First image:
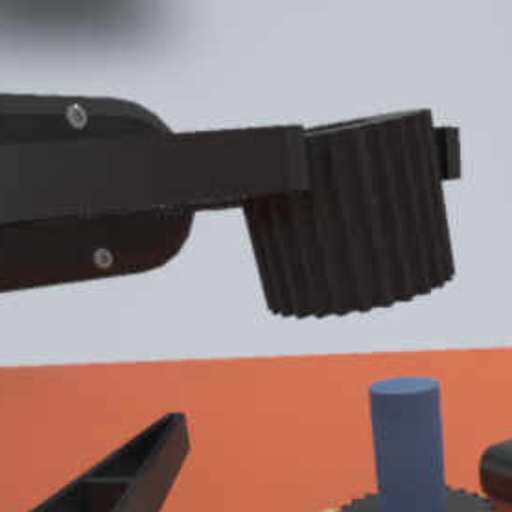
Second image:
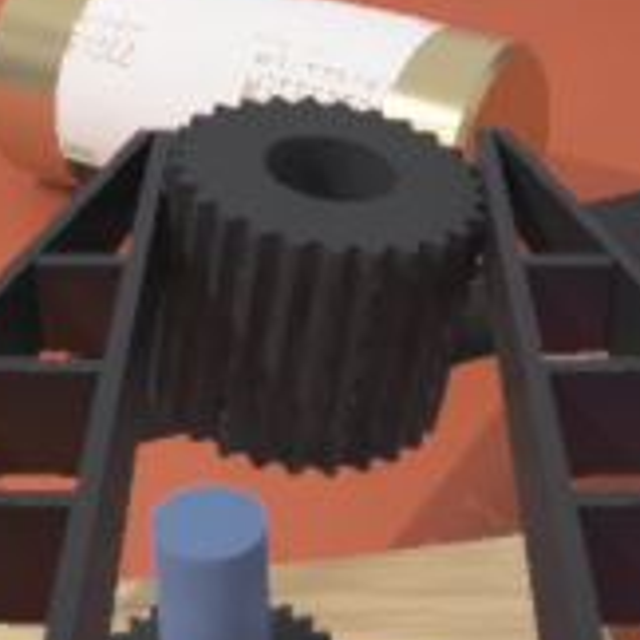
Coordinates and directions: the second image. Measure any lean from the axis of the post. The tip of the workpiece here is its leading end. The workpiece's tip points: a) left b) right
a

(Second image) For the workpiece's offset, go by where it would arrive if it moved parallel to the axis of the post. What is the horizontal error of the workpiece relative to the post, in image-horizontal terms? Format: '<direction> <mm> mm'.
right 9 mm
